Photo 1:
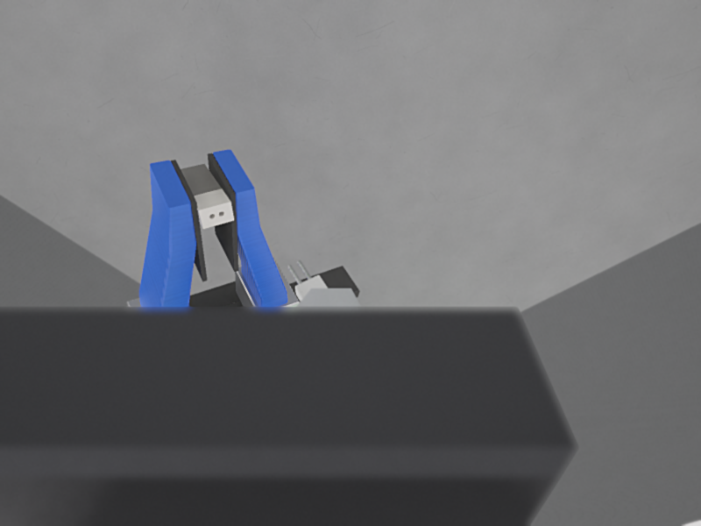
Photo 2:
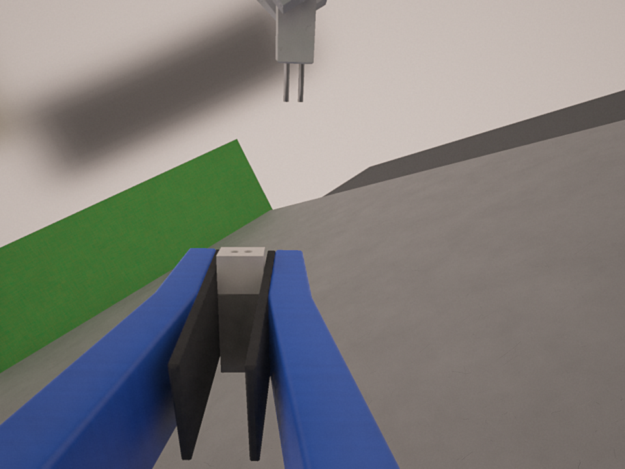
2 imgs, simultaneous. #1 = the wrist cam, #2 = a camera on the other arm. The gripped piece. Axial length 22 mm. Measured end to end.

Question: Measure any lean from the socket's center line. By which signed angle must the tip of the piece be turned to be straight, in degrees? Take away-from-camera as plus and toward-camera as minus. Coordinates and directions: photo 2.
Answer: -12°

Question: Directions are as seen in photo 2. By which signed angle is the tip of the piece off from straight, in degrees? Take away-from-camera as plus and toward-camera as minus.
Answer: +12°

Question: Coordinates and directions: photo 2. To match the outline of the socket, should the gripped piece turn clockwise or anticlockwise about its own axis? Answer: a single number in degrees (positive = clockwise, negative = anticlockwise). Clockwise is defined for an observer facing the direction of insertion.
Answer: 7

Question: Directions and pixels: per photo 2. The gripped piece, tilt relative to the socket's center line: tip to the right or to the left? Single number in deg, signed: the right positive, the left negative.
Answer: -1

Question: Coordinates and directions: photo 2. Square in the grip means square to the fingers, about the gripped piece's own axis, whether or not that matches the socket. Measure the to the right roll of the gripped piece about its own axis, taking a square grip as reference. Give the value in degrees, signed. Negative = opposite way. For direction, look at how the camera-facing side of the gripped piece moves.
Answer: 7
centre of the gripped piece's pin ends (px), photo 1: (294, 263)
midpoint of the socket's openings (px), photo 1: (217, 215)
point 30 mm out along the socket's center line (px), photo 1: (259, 283)
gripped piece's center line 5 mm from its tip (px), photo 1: (304, 279)
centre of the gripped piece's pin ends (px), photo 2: (293, 101)
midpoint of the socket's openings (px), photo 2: (241, 251)
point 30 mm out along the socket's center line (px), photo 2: (237, 86)
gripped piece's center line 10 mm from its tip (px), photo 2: (294, 40)
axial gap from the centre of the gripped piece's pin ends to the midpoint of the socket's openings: 27.5 mm
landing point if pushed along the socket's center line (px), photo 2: (292, 251)
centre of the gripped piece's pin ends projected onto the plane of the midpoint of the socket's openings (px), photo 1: (251, 206)

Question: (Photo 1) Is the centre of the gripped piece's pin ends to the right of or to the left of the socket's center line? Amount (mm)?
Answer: right, 9.1 mm

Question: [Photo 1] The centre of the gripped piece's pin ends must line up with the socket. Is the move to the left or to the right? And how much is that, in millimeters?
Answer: left, 9.1 mm
